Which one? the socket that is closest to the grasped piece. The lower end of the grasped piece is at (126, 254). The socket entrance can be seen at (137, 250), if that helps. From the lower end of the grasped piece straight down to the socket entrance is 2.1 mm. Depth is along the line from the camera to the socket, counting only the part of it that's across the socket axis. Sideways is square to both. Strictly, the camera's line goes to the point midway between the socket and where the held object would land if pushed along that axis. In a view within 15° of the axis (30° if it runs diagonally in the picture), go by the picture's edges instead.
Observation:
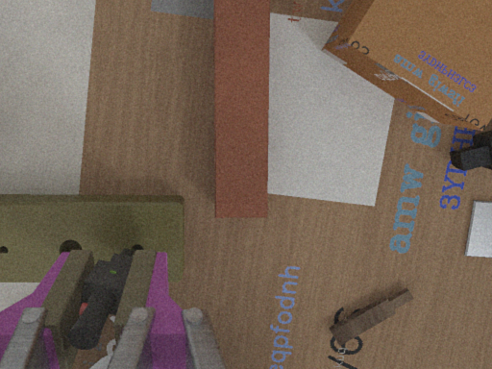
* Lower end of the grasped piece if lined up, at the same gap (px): (136, 253)

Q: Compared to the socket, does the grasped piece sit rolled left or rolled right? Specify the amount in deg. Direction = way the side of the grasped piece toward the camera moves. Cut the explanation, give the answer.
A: Right, 13°
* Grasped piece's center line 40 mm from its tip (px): (91, 322)

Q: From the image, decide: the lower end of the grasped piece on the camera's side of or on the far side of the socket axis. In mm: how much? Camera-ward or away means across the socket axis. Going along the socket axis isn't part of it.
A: Far side, 2 mm
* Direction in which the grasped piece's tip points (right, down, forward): [-0.02, -0.11, 0.99]
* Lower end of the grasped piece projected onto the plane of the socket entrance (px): (127, 251)

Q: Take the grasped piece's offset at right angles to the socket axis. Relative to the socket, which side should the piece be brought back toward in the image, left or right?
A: Right

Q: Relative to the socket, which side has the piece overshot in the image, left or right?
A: Left
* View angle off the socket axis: 29°
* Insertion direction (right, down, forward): [-0.02, -0.11, 0.99]
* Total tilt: 0°
